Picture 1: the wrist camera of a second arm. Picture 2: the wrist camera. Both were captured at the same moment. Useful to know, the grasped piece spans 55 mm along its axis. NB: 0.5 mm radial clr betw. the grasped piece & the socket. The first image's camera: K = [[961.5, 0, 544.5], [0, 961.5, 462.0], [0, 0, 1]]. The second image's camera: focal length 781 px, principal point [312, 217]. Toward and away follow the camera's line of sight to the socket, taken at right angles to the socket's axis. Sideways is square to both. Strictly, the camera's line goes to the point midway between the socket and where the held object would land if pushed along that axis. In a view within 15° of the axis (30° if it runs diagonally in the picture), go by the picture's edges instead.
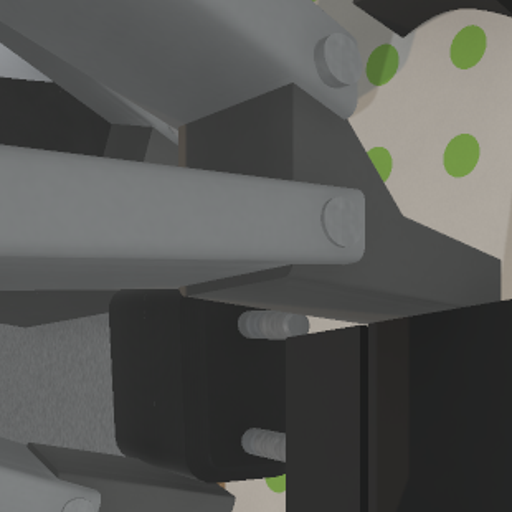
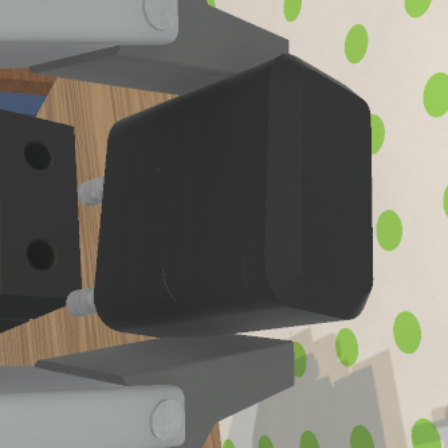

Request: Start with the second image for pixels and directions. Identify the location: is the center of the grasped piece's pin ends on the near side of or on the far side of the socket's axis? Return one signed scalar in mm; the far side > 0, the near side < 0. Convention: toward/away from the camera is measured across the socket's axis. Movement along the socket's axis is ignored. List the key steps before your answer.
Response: The second image: tip at [81, 248], socket at [40, 204]
The first image: tip at [299, 388], socket at [333, 462]
Let g be the gap along the axis, d the offset away from the second image's camera, and s the offset downward in the second image
s ≈ 10.1 mm
In the second image it looks 1.5 mm out along the axis: 0.57 g + 0.82 d - 0.05 s = 1.5
In the first image it looks 4.9 mm out along the axis: 0.55 g - 0.71 d - 0.45 s = 4.9
Solving: g = 10.7 mm, d = -5.0 mm
Answer: -5.0
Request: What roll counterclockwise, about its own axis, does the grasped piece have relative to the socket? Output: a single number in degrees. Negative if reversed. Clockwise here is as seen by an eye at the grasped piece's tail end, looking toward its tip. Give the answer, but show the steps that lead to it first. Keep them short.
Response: Across its tip, its midline runs from [74, 316] to [87, 183]
Matched to the socket, that would run from [80, 317] to [82, 182]
So it's rolled about 5° clockwise
Answer: -5
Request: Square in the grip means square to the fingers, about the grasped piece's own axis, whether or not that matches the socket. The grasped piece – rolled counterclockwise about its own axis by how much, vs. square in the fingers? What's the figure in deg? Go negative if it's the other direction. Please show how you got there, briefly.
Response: Across its tip, its midline runs from [74, 316] to [87, 183]
Square in the fingers, that would run from [89, 316] to [73, 181]
So it's rolled about 14° clockwise
Answer: -14
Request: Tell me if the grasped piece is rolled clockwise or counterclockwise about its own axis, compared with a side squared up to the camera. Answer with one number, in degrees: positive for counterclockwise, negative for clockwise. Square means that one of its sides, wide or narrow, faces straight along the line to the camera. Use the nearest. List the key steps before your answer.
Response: Across its tip, its midline runs from [74, 316] to [87, 183]
Square to the camera, that would run from [99, 314] to [63, 181]
So it's rolled about 24° clockwise
Answer: -24
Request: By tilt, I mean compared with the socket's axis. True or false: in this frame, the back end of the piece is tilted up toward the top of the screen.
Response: False
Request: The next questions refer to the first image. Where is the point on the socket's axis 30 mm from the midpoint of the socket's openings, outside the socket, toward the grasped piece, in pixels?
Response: [230, 462]
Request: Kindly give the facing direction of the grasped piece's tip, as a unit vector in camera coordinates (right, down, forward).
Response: [0.67, 0.11, -0.73]
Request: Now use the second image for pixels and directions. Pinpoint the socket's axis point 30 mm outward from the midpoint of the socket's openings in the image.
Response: [138, 146]
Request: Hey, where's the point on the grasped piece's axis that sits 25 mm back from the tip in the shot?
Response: [180, 222]
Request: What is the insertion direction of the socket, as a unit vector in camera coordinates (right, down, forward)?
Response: [-0.73, 0.29, 0.62]
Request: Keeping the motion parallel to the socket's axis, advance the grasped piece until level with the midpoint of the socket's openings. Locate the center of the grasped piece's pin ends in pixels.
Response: [48, 264]
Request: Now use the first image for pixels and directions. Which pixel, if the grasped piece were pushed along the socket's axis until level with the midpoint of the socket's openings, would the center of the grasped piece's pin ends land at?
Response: [340, 384]
